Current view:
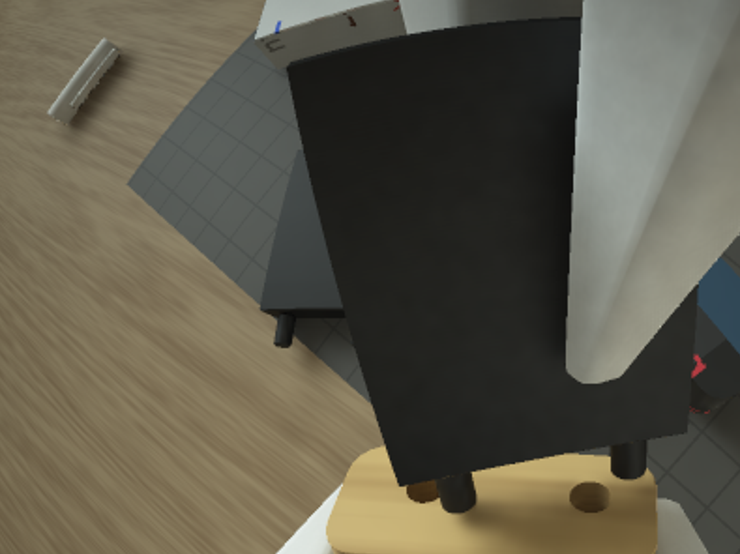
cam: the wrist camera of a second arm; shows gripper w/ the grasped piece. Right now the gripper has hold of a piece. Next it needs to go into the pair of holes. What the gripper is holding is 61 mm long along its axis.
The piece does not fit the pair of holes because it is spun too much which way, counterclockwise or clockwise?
counterclockwise
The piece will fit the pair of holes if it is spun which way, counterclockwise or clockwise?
clockwise
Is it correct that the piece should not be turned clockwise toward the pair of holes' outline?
No
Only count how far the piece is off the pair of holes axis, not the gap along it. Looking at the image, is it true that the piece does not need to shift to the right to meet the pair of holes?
Yes
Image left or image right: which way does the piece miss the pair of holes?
Image right
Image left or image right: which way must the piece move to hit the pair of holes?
Image left
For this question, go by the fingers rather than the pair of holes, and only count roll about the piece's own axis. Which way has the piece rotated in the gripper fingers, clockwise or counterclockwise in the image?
Clockwise
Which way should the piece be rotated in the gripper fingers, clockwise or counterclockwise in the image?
Counterclockwise
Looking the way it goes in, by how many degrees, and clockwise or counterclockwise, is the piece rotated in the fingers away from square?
It's rotated 24° clockwise away from square.
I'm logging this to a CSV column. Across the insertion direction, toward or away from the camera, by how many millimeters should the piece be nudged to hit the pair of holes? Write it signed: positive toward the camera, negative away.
-1.7
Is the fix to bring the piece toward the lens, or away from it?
Away from the lens, 1.7 mm.
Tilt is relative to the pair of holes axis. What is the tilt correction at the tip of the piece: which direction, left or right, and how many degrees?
Left, 4°
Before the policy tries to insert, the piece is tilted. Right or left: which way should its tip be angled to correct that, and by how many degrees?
Left, 4 degrees
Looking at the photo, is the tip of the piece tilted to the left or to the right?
To the right.
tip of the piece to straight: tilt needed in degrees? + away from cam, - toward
+5°
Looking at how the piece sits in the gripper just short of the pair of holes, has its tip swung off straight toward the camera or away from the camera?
Its tip has swung 5° toward the camera.
